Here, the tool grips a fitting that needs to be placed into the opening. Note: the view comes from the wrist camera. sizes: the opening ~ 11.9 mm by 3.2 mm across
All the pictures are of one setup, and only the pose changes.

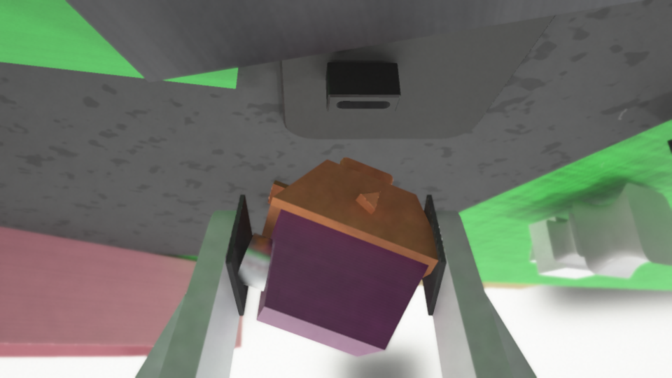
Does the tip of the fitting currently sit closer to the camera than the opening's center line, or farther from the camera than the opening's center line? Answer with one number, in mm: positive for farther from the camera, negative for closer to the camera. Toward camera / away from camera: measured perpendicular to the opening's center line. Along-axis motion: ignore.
-5
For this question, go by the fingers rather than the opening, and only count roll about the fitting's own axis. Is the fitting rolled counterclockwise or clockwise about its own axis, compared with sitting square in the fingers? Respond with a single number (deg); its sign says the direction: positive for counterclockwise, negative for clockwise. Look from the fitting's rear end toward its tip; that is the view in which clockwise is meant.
-14
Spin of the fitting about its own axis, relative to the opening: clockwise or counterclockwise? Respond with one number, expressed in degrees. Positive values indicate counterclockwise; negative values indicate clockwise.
-9
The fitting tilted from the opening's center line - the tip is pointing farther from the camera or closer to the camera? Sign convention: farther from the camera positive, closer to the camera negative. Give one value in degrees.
8
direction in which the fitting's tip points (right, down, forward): [0.29, -0.85, 0.44]

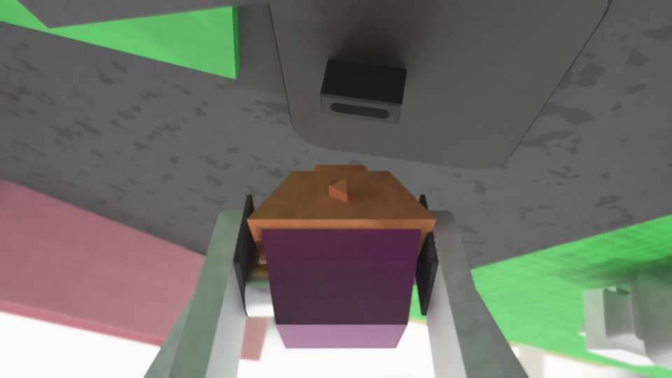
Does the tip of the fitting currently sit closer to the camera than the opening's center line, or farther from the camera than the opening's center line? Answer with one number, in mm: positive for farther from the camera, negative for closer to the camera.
7
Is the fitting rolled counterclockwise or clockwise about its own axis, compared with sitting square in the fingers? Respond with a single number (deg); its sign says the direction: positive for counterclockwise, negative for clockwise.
0
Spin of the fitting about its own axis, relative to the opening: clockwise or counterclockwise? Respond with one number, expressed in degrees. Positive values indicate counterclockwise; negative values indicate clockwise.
-1
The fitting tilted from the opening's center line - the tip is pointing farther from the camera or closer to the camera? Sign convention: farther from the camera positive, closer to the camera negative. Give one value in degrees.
8
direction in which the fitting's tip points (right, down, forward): [0.00, -0.85, 0.52]

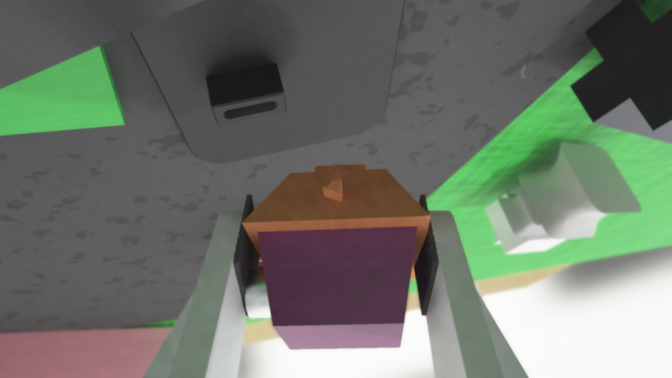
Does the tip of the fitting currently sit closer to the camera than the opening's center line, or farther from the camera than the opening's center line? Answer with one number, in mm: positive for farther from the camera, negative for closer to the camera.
0
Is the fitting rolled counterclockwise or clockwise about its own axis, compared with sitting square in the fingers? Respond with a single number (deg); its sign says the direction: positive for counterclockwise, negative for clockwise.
5
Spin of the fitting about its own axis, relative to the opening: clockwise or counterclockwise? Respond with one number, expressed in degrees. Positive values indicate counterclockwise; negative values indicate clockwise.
5
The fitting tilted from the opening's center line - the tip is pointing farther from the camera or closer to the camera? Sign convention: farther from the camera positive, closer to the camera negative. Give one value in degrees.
6
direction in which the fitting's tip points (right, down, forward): [0.00, -0.85, 0.52]

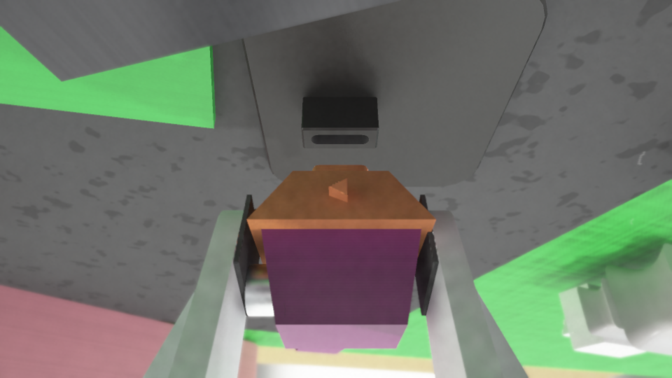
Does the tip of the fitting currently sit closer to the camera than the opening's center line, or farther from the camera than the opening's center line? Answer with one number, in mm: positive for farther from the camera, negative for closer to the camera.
0
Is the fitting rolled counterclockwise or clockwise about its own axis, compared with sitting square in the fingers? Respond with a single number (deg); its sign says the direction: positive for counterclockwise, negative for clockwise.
0
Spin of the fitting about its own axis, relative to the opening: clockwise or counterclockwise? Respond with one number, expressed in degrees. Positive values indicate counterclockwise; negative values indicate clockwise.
0
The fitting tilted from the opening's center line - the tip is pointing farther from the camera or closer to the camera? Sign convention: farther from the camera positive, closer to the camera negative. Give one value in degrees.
0
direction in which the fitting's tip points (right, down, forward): [0.00, -0.85, 0.52]

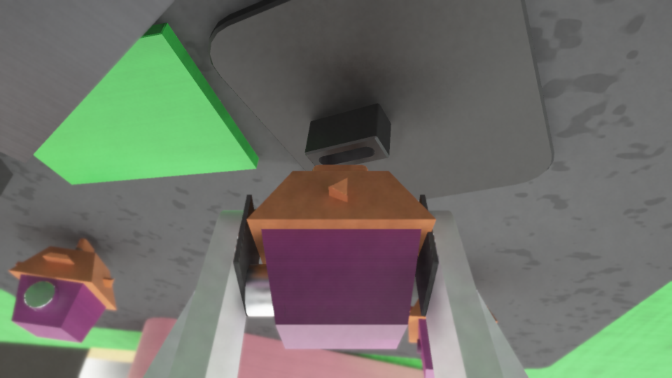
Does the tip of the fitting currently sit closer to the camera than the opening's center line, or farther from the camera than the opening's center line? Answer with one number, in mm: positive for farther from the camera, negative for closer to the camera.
2
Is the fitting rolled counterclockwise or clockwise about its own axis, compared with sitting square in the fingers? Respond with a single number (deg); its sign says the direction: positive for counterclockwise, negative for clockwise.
0
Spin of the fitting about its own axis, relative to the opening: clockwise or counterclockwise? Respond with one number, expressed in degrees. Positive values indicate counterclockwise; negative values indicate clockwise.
-27
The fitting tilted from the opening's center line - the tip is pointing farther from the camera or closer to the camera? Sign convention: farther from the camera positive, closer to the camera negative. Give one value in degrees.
-1
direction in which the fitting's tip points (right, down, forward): [0.00, -0.85, 0.52]

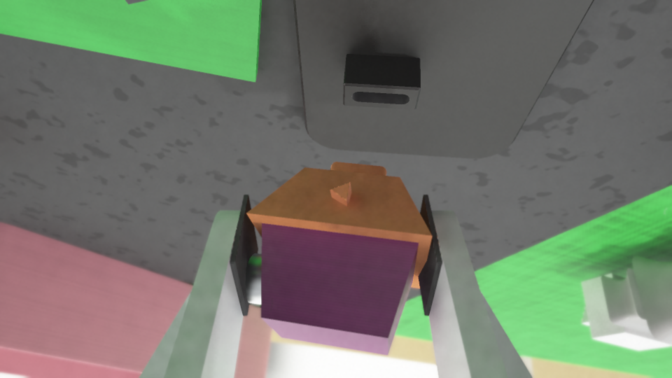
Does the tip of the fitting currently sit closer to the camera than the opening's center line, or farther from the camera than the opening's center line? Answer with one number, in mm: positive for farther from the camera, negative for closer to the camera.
3
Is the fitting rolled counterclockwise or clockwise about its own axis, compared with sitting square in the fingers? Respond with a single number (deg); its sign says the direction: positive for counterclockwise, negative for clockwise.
6
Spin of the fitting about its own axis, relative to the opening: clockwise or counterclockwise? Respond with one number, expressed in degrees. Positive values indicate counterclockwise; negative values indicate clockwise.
5
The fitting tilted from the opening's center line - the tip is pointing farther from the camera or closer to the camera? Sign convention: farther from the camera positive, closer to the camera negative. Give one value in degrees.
-2
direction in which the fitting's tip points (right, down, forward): [0.17, -0.87, 0.46]

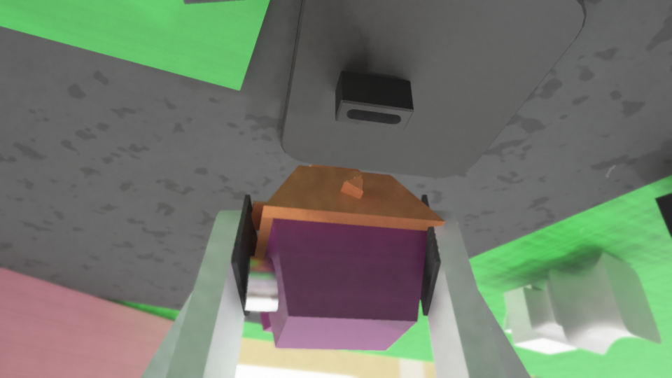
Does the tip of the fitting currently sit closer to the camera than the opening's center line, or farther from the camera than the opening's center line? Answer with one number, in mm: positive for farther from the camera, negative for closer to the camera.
1
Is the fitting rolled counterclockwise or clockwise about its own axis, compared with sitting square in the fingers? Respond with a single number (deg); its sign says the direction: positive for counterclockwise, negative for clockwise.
-13
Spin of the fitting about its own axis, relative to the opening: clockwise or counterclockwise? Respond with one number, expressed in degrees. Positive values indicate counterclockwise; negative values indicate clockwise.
-2
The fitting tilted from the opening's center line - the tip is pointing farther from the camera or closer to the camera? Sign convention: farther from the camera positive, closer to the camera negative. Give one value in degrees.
3
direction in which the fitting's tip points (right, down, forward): [-0.04, -0.82, 0.57]

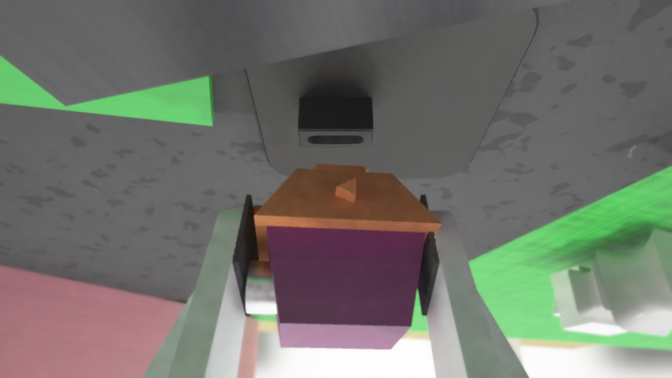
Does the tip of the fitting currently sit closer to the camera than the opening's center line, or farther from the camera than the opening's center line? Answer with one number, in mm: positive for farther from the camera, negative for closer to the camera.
-2
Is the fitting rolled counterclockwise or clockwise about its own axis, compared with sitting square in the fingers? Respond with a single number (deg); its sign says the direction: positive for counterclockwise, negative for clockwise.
-5
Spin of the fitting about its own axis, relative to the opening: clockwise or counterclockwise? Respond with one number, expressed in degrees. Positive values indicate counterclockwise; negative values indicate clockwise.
-5
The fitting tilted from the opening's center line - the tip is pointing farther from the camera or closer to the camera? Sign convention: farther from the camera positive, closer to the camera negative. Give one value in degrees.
4
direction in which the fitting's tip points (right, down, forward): [0.00, -0.85, 0.52]
